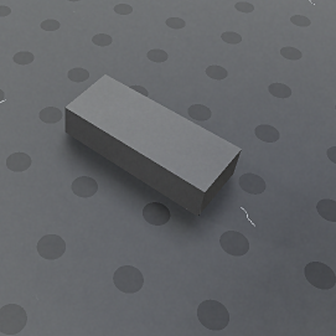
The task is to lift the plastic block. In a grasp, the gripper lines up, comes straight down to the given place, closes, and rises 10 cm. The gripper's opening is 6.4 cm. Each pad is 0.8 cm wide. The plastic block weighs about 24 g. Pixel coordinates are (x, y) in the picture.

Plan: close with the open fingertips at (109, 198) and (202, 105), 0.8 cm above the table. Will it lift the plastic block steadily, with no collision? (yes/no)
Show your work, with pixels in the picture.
Way in: clear.
The fingers overlap it by 0.7 cm from their tips.
Width at the pads: 2.6 cm
Once gripped, the pads press on it head-on.
Weight: about 24 g
Center of mass: (148, 140), 0.6 cm horizontally from the middle of where it's gripped
The pads can hold that.
Answer: yes
